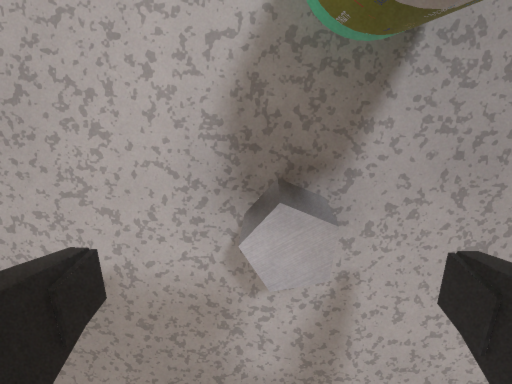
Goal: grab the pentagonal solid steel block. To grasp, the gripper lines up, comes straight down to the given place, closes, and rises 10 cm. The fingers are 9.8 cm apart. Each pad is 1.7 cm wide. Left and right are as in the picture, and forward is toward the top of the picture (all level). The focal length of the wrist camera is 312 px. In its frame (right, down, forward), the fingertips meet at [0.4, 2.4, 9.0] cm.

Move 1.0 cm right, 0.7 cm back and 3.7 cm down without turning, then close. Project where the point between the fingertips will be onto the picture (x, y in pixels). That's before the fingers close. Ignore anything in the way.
[293, 238]

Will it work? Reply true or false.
true

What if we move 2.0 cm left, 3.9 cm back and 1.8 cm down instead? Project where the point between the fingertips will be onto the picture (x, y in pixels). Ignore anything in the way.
[216, 334]

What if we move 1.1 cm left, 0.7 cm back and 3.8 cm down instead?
[241, 237]
